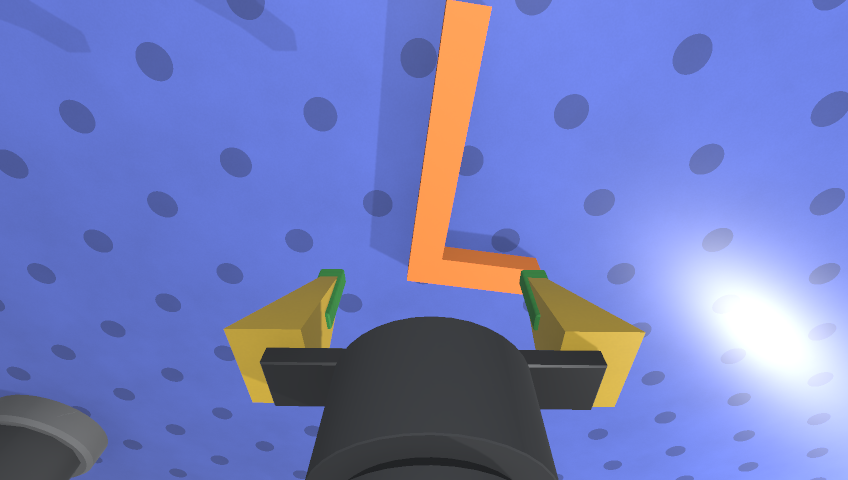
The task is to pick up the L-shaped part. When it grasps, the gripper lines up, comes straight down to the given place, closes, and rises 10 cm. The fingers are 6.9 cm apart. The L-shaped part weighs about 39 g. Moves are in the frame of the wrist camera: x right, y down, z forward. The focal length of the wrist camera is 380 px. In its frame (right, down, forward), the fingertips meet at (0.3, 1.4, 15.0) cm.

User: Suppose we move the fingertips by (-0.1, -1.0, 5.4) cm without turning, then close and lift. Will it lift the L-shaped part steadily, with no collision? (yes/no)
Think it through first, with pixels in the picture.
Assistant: Open fingertips: (364, 247) and (492, 247)
Their height above the table: 1.0 cm
Way in: clear.
The fingers overlap it by 0.3 cm from their tips.
Width at the pads: 1.7 cm
Once gripped, the pads press on it about 5° from head-on.
Weight: about 39 g
Center of mass: (455, 199), 3.0 cm horizontally from the middle of where it's gripped
The pads can hold that.
Answer: yes
